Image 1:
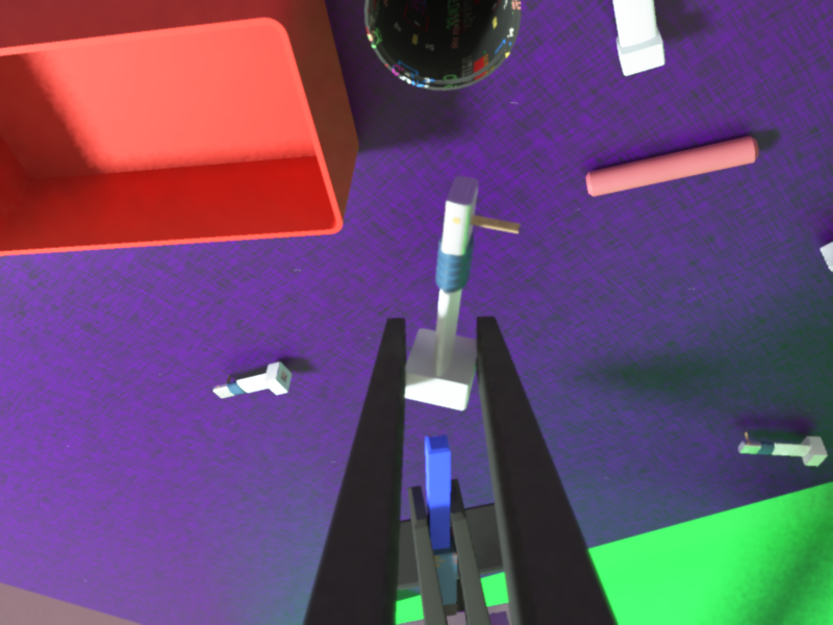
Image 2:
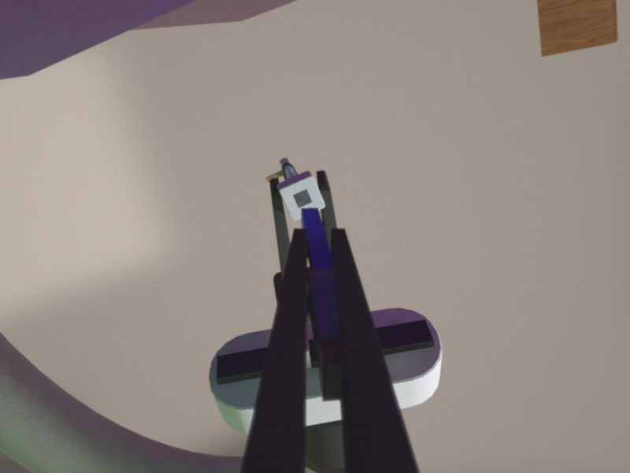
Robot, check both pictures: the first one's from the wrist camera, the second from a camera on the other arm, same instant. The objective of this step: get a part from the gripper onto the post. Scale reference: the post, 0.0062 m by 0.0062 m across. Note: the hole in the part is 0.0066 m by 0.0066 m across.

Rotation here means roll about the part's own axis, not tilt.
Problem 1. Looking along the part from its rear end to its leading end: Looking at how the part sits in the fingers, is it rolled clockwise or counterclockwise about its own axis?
clockwise
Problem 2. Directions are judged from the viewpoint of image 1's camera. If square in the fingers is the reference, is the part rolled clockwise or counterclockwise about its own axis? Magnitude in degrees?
clockwise, 14°
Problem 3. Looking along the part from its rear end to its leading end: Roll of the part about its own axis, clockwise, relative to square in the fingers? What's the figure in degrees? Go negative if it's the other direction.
14
